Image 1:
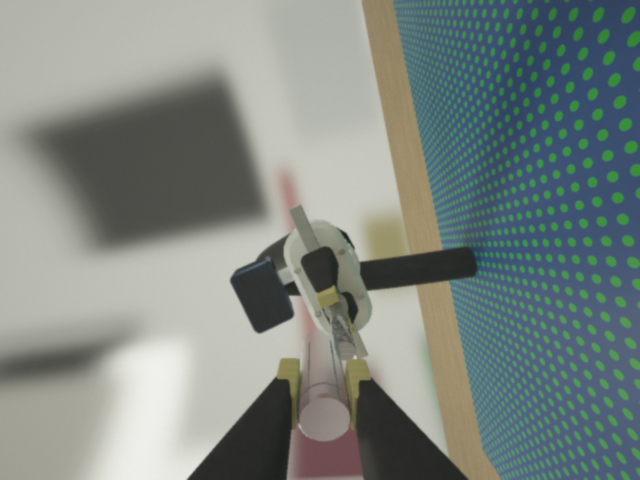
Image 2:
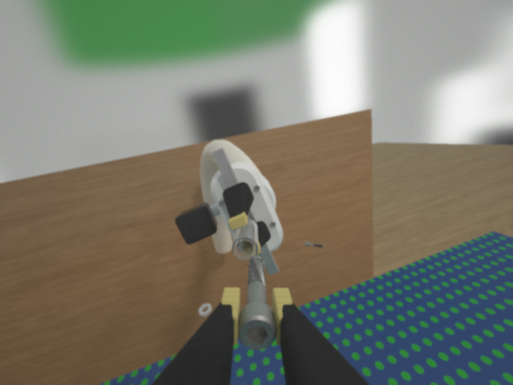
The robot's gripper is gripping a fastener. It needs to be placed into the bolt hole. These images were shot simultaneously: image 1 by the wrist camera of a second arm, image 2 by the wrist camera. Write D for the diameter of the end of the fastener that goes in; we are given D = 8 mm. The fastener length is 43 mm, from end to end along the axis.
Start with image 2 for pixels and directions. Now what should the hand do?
Shift the fastener 6 mm left and 8 mm toward the camera. Then slide it straight in.
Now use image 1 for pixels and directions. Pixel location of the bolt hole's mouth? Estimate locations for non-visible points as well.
(320, 346)
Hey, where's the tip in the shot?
(346, 351)
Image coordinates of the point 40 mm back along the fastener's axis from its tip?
(335, 305)
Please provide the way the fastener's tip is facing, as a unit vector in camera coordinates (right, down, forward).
[0.03, 0.17, -0.99]
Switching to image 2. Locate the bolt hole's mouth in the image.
(244, 248)
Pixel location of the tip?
(256, 263)
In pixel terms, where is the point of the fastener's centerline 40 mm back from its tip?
(256, 326)
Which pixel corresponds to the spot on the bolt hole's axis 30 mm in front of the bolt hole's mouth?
(240, 284)
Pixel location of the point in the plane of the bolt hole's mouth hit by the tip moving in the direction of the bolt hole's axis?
(256, 262)
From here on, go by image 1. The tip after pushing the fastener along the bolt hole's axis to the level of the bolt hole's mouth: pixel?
(346, 351)
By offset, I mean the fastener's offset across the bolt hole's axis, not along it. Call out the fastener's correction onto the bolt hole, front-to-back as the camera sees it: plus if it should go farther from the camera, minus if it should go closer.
-4 mm
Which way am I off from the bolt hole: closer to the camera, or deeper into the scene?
Deeper into the scene.
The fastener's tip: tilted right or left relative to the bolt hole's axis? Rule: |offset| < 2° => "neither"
neither
